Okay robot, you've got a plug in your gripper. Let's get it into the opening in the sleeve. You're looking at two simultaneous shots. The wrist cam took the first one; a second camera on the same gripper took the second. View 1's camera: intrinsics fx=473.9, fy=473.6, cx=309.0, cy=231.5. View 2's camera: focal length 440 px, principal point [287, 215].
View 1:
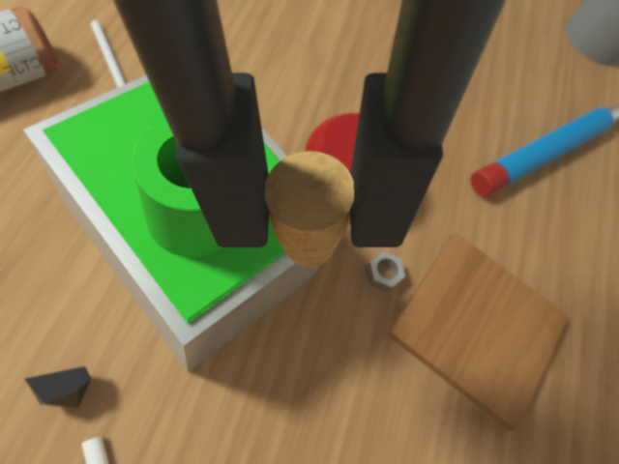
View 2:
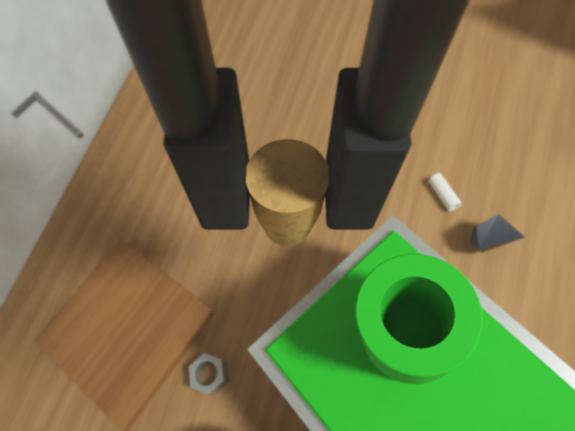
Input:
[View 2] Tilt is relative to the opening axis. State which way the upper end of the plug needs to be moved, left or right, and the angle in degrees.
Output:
Left, 12 degrees
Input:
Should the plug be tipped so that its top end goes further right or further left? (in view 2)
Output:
left
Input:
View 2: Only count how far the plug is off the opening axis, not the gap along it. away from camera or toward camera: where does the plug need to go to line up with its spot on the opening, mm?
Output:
toward camera, 29.6 mm
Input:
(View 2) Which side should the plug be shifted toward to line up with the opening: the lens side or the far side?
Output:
the lens side
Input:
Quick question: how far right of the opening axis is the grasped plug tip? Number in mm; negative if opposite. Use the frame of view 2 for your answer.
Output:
-26.3
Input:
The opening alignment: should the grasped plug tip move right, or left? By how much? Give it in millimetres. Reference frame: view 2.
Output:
26.3 mm right
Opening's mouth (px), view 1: [191, 159]
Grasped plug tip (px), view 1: [309, 242]
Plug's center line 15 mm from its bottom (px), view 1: [309, 216]
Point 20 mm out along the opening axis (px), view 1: [189, 113]
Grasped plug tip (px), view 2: [287, 224]
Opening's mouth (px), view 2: [416, 311]
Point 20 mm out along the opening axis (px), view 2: [422, 291]
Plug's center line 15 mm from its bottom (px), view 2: [287, 199]
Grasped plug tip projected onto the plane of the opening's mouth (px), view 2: [291, 231]
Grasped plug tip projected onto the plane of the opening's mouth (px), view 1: [305, 250]
